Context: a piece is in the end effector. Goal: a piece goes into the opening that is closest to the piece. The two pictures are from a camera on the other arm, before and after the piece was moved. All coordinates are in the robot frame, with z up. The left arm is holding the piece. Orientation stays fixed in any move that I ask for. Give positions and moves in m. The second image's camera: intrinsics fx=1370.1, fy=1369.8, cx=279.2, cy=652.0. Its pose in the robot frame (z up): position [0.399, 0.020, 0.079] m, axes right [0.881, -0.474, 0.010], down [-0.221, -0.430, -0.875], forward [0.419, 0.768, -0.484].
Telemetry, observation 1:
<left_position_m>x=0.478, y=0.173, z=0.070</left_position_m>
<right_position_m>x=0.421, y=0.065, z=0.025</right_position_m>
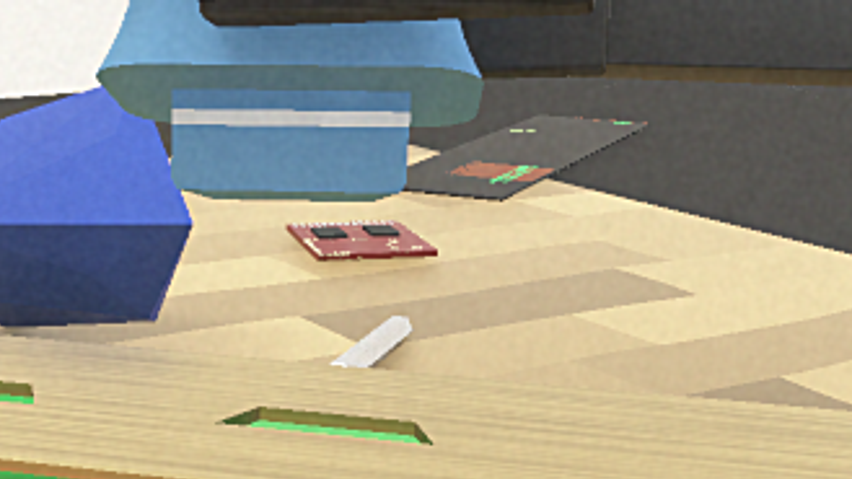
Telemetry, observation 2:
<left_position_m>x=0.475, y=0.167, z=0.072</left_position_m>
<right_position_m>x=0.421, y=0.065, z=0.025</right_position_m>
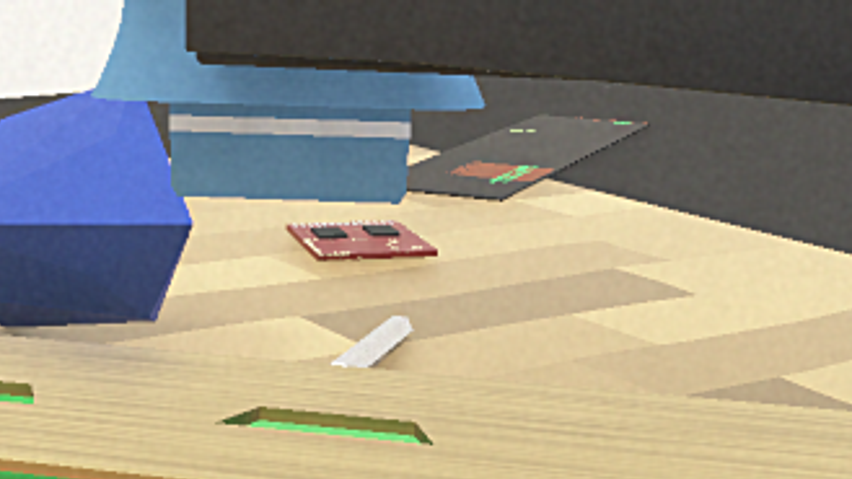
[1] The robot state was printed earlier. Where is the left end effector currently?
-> x=0.475, y=0.167, z=0.072
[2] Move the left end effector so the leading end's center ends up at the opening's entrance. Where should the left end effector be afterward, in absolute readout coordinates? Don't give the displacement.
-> x=0.479, y=0.163, z=0.046
